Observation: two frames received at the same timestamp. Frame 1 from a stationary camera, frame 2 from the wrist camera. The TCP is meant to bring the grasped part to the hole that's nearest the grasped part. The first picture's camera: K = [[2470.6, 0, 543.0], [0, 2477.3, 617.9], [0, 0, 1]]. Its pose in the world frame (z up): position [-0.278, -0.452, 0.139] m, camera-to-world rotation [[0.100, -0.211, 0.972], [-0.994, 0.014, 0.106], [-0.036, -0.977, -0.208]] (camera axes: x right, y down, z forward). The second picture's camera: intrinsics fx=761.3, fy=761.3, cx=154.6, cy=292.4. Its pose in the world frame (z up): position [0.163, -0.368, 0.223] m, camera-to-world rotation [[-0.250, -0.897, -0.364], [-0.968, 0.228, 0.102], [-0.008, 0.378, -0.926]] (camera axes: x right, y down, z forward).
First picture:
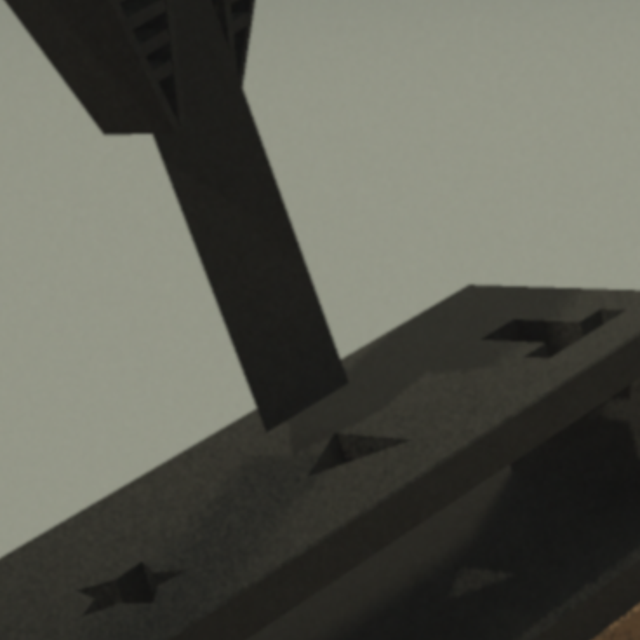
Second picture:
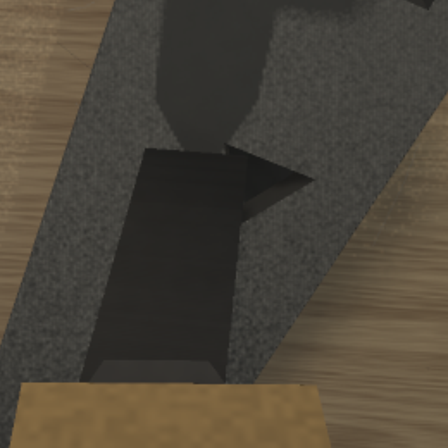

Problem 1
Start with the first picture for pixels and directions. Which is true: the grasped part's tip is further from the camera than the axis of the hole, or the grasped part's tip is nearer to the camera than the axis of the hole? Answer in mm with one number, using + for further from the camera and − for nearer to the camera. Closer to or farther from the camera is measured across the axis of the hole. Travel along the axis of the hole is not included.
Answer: 10
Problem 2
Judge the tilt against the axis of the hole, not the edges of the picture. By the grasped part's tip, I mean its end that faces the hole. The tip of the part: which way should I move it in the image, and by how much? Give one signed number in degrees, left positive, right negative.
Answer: 4°
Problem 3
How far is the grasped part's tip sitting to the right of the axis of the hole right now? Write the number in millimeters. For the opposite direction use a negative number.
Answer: -8
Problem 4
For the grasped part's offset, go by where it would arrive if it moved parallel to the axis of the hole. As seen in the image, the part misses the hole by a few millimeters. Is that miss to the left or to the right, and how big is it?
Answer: To the left, 8 mm
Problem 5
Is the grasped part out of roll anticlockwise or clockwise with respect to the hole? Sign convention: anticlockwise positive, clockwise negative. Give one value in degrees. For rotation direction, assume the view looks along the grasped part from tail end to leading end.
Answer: 20
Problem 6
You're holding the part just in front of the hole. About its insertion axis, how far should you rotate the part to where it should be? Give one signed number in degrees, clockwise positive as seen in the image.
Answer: +20°
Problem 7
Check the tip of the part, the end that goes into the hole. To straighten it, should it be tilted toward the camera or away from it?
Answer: Toward the camera
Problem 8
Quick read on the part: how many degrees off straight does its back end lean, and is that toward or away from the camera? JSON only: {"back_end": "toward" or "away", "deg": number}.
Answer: {"back_end": "toward", "deg": 3}
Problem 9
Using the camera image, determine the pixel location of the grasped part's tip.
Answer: [290, 403]
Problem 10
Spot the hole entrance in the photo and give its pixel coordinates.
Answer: [351, 449]
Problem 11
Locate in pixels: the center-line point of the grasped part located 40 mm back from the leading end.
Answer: [209, 184]
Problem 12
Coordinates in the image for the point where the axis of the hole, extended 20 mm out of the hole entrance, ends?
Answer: [319, 337]
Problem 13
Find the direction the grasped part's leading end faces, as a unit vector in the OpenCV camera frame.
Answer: [0.28, 0.84, 0.47]
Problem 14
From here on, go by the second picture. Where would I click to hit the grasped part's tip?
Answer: [195, 176]
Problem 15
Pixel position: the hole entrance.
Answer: [258, 184]
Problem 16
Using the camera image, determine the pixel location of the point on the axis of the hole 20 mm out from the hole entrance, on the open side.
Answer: [256, 244]
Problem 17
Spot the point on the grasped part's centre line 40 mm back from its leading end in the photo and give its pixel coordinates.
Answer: [165, 336]
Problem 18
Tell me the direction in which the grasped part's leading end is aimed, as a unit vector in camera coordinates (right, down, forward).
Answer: [0.14, -0.68, 0.72]
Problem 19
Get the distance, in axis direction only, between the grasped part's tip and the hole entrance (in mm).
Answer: 7 mm
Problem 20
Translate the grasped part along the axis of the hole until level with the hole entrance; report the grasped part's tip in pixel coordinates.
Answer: [198, 157]
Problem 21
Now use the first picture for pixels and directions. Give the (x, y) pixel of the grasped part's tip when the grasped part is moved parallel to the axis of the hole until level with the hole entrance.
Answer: [302, 442]
